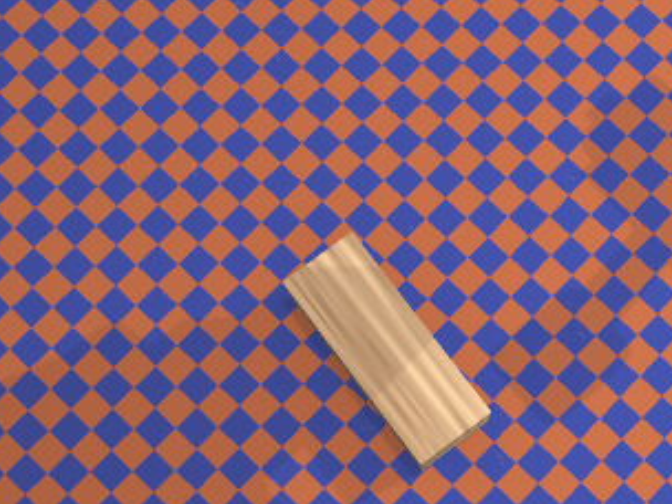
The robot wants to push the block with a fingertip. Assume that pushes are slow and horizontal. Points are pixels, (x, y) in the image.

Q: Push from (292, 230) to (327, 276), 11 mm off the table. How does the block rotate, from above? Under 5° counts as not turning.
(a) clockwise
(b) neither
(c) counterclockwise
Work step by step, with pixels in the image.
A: In the image, it goes mostly down.
The center of mass is at (387, 353).
The push's line passes through the center of mass.
Pushing down, through the center of mass, slides it with almost no turn.
Answer: b
